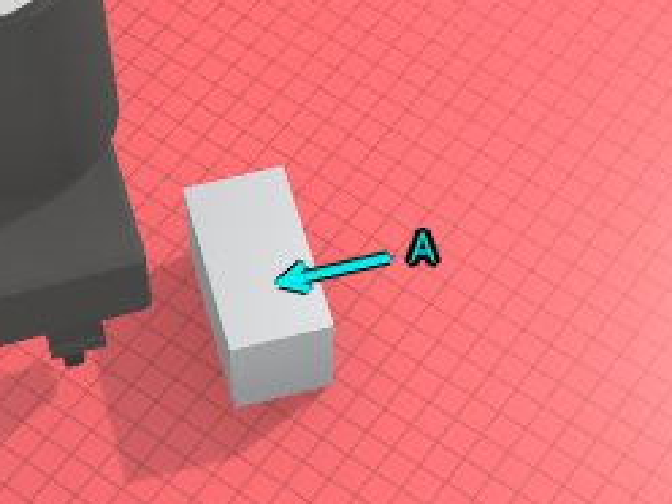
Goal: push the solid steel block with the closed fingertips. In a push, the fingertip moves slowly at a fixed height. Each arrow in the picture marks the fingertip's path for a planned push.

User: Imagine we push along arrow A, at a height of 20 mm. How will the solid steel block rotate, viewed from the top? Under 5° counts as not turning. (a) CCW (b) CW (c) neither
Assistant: c
